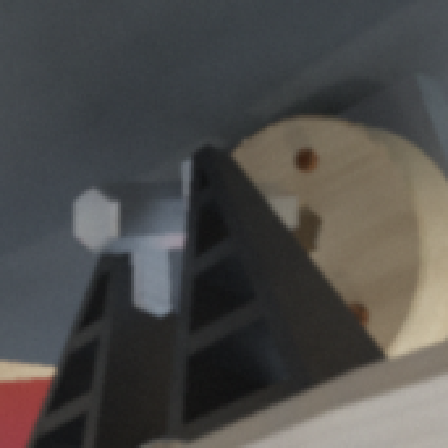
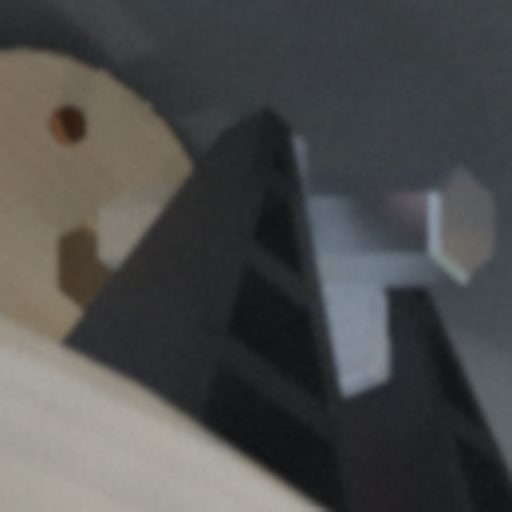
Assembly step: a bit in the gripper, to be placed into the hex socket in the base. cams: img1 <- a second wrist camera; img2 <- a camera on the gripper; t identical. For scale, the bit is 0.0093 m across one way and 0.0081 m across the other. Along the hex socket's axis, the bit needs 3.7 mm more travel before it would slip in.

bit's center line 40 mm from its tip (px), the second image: (451, 224)
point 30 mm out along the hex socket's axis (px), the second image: (323, 229)
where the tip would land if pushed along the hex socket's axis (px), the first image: (291, 212)
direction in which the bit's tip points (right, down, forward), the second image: [-0.72, 0.10, 0.68]
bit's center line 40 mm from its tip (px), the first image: (101, 218)
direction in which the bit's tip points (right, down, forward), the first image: [0.72, -0.02, 0.69]
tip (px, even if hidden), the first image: (278, 210)
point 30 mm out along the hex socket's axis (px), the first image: (169, 216)

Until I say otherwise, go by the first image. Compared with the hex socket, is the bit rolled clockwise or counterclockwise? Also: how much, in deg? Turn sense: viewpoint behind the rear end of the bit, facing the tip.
counterclockwise, 5 degrees

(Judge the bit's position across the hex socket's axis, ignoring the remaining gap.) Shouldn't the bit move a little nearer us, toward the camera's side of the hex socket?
Yes

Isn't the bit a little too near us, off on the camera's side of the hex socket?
No
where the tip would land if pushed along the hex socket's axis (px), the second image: (103, 238)

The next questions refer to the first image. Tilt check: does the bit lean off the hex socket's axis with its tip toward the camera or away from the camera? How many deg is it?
away, 4 degrees

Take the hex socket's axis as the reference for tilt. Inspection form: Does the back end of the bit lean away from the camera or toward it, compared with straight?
The back end leans 4° toward the camera.
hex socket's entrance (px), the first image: (298, 231)
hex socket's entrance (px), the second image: (90, 267)

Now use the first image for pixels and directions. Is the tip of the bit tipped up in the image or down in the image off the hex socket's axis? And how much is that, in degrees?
up, 6 degrees

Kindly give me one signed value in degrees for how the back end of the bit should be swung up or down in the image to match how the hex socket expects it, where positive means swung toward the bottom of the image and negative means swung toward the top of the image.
-6°
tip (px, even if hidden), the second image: (128, 234)
